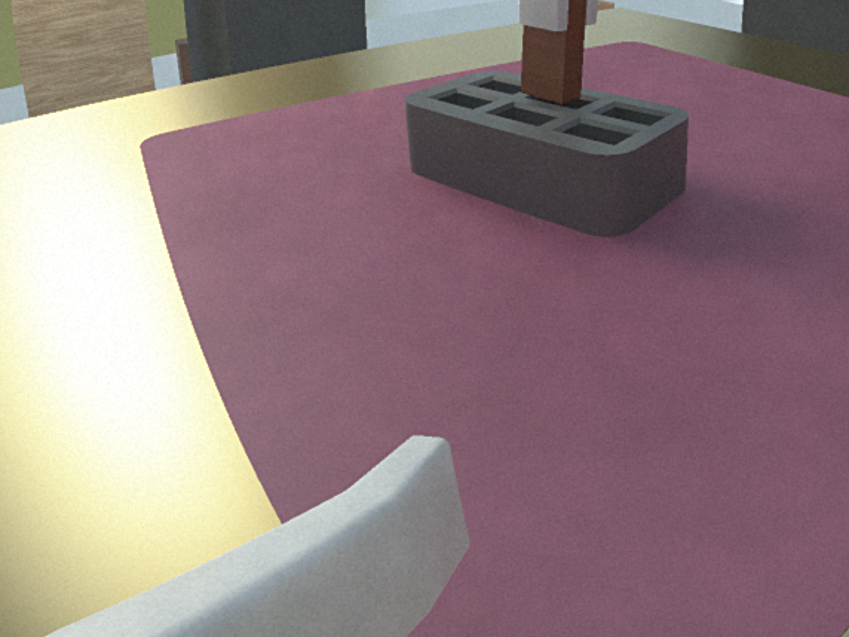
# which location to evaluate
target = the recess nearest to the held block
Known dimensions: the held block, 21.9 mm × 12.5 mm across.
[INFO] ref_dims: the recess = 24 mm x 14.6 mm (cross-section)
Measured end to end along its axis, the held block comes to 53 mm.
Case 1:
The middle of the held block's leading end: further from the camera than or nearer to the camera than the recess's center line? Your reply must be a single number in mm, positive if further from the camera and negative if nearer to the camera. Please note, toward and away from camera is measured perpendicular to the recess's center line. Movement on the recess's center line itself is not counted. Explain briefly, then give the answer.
Tip at (550, 95), recess at (562, 98)
Gap along the axis ≈ 2.0 mm
Pushed straight in, it lands at (550, 100)
Its miss has a component of 2.2 px nearer to the camera
Scale that way ≈ 0.73 px/mm
Offset = 2.2 / 0.73 = 3.0 mm
Final answer: -3.0
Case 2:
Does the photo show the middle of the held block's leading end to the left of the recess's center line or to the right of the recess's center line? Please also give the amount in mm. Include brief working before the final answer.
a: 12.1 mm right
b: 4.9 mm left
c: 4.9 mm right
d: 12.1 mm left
Tip at (550, 95), recess at (562, 98)
Gap along the axis ≈ 2.0 mm
Pushed straight in, it lands at (550, 100)
Its miss has a component of 11.8 px to the left
Scale that way ≈ 2.42 px/mm
Offset = 11.8 / 2.42 = 4.9 mm
Final answer: b
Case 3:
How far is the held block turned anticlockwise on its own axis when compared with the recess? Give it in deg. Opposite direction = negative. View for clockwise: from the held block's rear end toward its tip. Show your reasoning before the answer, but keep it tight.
Across its tip, its midline runs from (530, 89) to (571, 101)
Matched to the recess, that would run from (530, 90) to (572, 101)
So it's rolled about 1° clockwise
Final answer: -1
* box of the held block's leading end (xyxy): [520, 87, 581, 104]
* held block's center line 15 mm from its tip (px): (552, 59)
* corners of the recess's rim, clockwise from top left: (529, 97), (550, 88), (596, 98), (575, 107)
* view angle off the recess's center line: 73°
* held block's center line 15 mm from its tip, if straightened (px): (550, 59)
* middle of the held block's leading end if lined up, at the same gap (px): (562, 93)
